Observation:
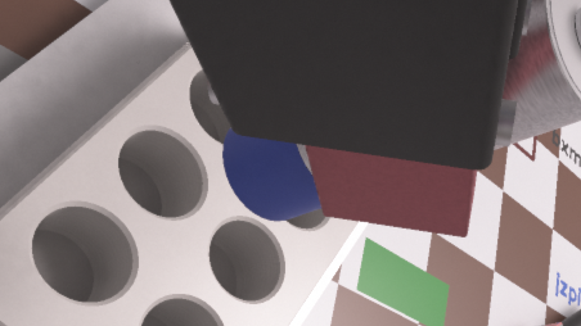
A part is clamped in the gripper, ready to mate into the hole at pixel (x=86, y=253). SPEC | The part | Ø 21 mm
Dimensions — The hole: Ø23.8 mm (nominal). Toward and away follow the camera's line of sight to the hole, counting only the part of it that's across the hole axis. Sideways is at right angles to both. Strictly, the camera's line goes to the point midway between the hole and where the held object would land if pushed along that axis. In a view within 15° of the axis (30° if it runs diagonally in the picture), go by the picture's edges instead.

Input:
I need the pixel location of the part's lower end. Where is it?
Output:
(266, 169)
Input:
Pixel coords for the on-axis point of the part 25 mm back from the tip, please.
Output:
(355, 132)
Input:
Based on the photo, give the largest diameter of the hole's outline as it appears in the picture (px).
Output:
106
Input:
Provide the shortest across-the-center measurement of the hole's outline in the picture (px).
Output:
90
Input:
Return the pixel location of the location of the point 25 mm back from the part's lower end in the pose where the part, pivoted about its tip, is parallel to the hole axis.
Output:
(349, 126)
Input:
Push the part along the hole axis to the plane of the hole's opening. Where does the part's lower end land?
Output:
(129, 240)
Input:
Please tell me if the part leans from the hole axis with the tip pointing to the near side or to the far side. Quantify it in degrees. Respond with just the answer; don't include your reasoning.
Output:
2 deg to the near side
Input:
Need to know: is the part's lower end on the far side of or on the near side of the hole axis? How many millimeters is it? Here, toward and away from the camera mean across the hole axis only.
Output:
11.5 mm to the far side
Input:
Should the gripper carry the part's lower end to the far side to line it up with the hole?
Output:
no
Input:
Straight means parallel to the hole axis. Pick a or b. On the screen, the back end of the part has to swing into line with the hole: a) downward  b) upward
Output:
b
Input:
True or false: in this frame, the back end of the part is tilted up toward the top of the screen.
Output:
False
